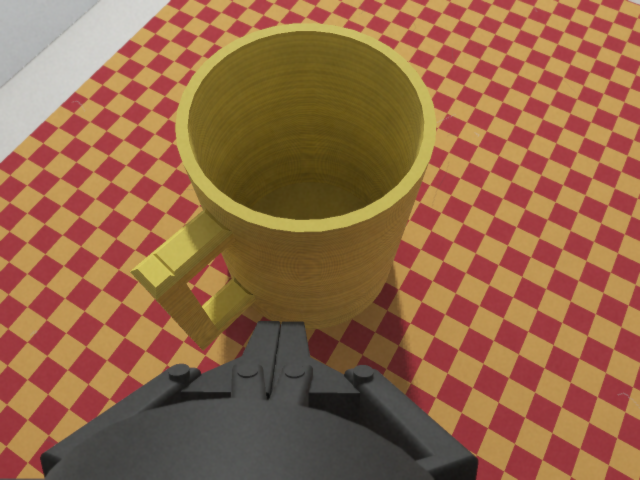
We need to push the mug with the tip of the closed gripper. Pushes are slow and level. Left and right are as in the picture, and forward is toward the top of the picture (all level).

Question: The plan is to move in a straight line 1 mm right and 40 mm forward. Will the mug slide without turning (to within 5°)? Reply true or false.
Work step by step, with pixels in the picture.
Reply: The push goes from (281, 336) to (290, 210).
In the picture, it goes mostly up.
The center of mass is at (297, 216). Projected to the push's height, it's at (294, 166).
The push's line passes through the center of mass.
Pushing up, through the center of mass, slides it with almost no turn.
Answer: true

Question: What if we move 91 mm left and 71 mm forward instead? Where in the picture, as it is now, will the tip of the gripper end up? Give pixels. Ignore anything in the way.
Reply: (19, 129)

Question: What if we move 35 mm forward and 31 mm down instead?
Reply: (290, 262)

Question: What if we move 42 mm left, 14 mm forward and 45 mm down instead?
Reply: (177, 330)

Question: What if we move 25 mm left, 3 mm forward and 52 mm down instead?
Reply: (222, 364)
